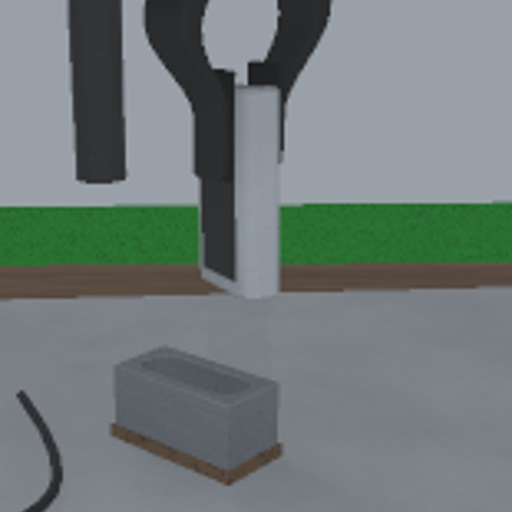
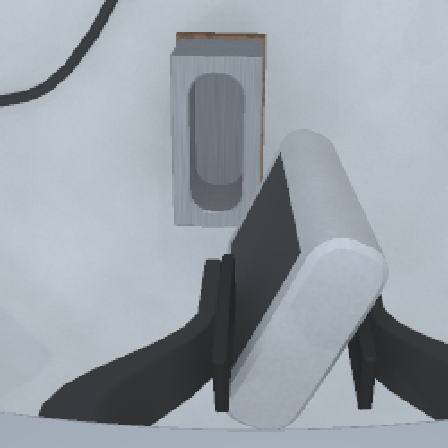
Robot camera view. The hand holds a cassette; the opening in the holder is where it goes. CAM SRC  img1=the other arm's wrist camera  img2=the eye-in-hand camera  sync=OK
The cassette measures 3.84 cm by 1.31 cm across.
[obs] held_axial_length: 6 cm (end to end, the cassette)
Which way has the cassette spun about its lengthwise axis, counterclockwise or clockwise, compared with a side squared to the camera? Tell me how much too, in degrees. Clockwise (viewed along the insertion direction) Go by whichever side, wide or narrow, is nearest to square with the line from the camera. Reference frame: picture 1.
Counterclockwise, 25°
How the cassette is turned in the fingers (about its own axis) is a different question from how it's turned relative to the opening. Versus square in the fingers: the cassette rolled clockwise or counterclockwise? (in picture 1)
Clockwise
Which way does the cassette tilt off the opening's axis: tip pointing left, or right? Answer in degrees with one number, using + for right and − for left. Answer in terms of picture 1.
2
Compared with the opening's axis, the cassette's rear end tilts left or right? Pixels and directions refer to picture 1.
Left
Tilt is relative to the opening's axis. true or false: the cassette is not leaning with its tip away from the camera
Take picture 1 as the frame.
true
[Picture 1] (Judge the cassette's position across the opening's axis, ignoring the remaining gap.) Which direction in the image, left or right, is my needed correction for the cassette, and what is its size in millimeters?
Left, 13.9 mm
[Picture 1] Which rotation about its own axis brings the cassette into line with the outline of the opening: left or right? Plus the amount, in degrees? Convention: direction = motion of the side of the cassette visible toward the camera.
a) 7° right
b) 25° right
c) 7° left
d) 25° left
b
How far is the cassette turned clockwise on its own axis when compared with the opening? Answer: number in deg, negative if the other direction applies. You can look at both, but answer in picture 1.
25
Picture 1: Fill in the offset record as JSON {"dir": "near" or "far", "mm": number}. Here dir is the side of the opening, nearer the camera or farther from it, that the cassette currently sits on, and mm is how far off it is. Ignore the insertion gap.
{"dir": "far", "mm": 9.7}
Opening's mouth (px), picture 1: (194, 373)
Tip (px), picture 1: (238, 287)
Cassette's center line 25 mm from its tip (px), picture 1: (237, 207)
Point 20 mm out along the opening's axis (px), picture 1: (193, 314)
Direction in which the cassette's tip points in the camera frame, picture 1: [0.04, 0.93, 0.37]
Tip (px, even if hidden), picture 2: (280, 202)
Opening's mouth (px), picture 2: (216, 146)
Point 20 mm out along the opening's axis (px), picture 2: (211, 175)
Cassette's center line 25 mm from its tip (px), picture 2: (287, 248)
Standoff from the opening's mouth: 25.6 mm
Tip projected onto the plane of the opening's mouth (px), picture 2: (276, 161)
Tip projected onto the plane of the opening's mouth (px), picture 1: (237, 362)
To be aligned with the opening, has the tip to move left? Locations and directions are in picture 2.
Yes
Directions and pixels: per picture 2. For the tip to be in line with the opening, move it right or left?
Left
